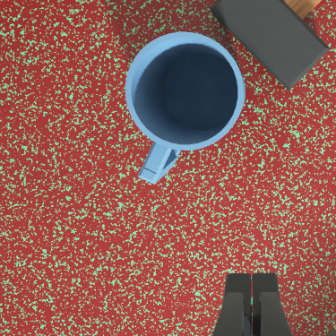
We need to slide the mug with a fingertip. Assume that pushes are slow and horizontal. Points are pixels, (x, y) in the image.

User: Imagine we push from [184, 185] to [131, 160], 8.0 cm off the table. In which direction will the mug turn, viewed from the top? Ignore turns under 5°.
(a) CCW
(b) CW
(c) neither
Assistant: b
